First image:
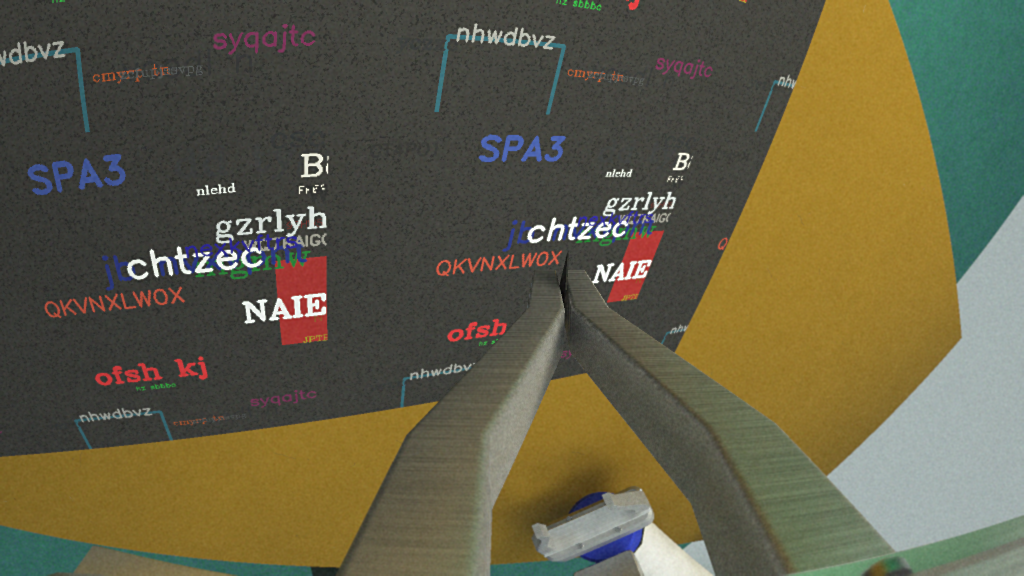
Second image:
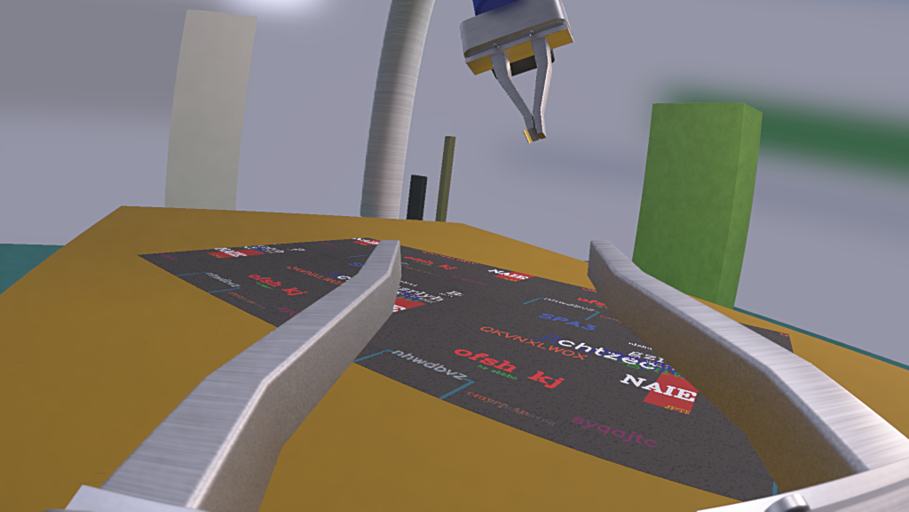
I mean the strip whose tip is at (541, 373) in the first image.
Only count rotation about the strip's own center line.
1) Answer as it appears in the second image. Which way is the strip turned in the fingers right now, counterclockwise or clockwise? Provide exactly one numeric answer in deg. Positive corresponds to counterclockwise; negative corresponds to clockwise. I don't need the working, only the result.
6
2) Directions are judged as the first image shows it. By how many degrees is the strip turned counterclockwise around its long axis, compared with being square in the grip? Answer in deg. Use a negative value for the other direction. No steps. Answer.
-6
